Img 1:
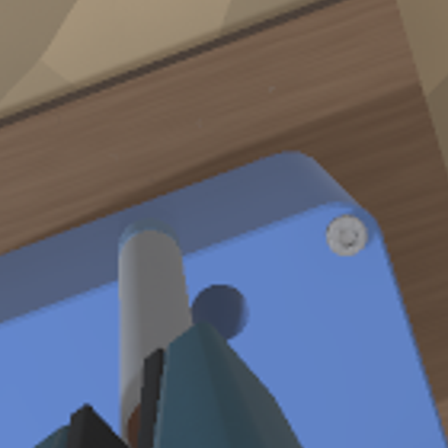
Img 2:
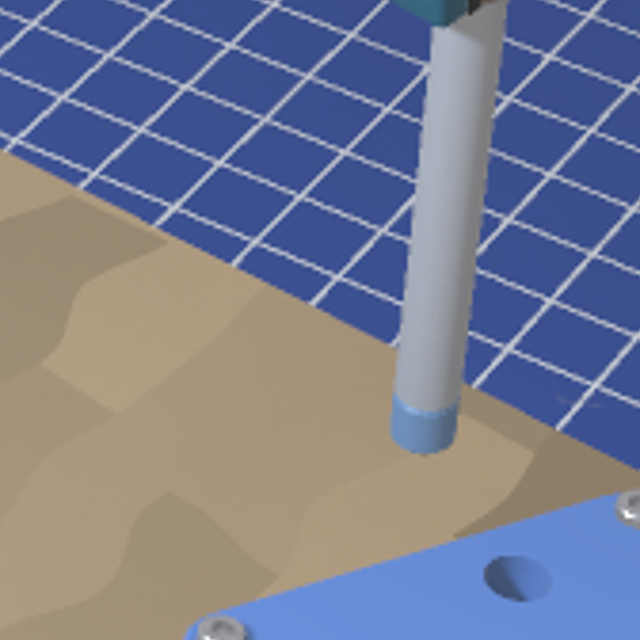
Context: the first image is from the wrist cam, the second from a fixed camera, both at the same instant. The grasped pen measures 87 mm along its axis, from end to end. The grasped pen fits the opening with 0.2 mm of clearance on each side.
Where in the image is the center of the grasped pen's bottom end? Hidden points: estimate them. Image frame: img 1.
(149, 246)

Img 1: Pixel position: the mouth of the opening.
(219, 313)

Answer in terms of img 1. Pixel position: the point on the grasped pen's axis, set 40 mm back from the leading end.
(155, 326)

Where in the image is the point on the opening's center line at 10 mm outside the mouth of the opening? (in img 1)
(227, 330)

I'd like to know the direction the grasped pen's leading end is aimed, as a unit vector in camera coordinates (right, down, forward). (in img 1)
[-0.05, -0.34, 0.94]

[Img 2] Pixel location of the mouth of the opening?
(517, 578)

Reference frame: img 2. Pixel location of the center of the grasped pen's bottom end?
(422, 437)

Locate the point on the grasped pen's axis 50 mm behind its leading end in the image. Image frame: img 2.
(455, 146)

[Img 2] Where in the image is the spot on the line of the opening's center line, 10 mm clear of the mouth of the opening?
(528, 522)

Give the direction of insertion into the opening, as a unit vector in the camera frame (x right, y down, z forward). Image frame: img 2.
[-0.02, 0.79, 0.61]

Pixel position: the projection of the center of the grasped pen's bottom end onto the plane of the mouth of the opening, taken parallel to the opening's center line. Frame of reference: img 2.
(409, 513)

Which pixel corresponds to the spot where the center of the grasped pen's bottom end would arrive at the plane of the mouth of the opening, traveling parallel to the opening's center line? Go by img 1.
(143, 227)

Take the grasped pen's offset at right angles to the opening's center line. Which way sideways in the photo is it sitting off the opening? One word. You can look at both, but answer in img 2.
left

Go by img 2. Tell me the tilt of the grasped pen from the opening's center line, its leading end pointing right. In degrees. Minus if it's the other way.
2

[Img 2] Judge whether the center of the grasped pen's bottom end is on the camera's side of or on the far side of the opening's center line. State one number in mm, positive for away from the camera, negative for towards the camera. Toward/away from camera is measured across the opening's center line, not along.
9.1

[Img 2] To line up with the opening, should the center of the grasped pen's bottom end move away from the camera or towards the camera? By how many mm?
Towards, 9.1 mm

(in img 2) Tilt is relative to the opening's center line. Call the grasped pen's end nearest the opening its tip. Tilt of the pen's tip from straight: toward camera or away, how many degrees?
Away, 2°

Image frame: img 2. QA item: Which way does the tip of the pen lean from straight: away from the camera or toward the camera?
The tip leans 2° away from the camera.

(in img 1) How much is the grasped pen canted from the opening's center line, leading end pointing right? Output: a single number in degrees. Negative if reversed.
3

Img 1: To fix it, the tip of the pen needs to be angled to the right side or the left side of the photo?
It needs to be angled to the left side.
